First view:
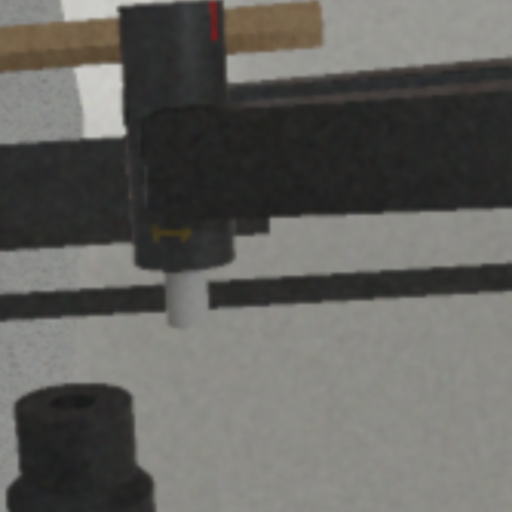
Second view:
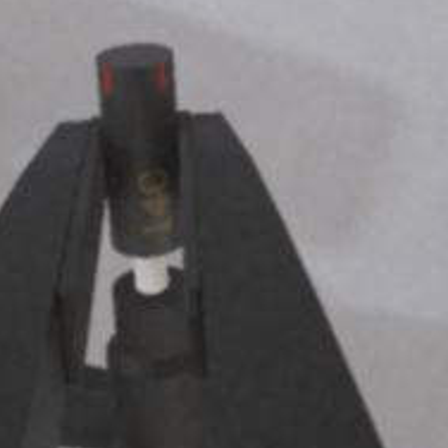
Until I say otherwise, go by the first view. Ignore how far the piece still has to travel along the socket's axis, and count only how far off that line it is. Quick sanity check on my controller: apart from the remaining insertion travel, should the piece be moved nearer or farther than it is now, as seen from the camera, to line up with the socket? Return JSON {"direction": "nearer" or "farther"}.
{"direction": "nearer"}
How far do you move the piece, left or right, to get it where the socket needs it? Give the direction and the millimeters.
11 mm left
